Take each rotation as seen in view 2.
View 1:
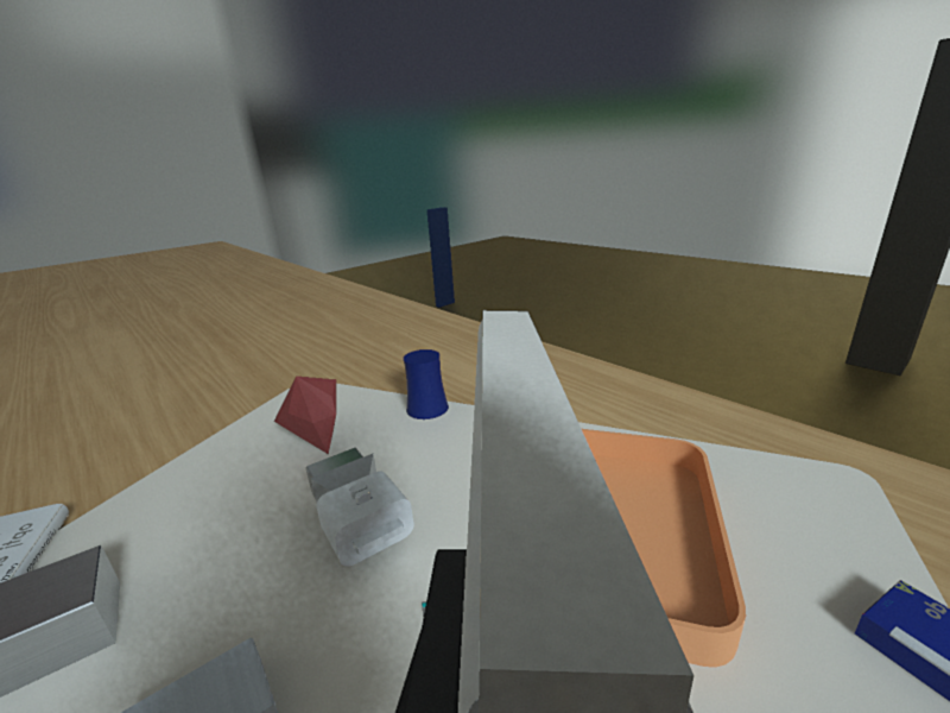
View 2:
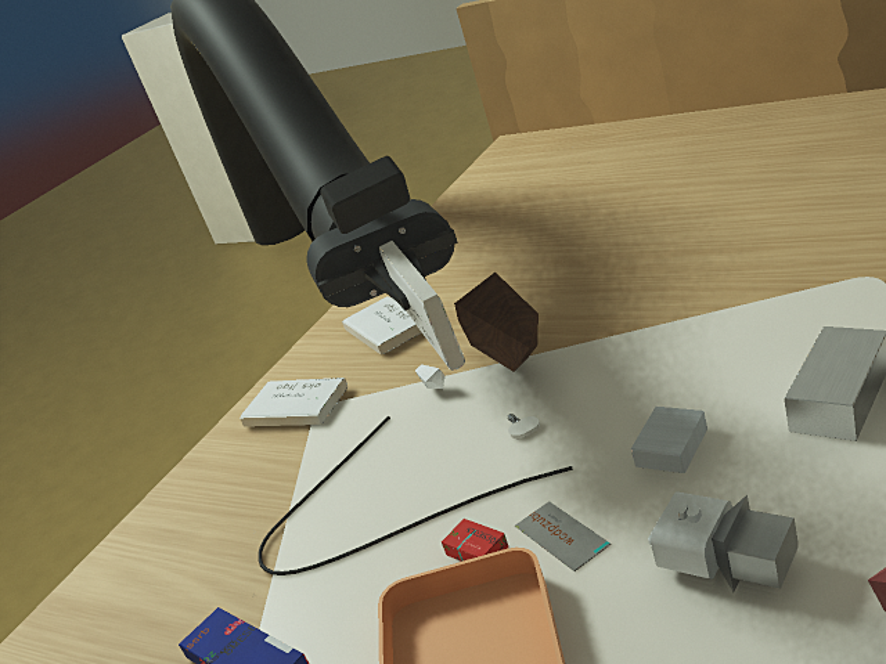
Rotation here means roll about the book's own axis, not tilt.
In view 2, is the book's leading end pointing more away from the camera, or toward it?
Toward

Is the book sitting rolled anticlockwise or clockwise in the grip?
Anticlockwise

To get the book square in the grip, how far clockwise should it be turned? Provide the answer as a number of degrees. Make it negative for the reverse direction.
4.1
